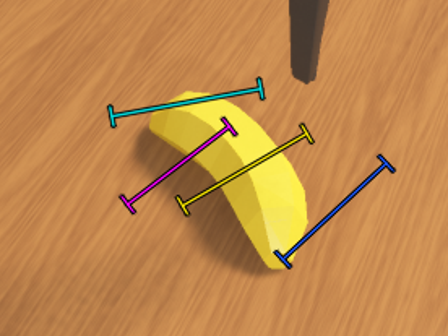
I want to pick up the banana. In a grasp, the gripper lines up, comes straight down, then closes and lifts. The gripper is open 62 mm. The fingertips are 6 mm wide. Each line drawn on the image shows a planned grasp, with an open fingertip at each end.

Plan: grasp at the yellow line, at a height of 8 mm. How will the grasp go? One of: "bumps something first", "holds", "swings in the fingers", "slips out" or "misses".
holds
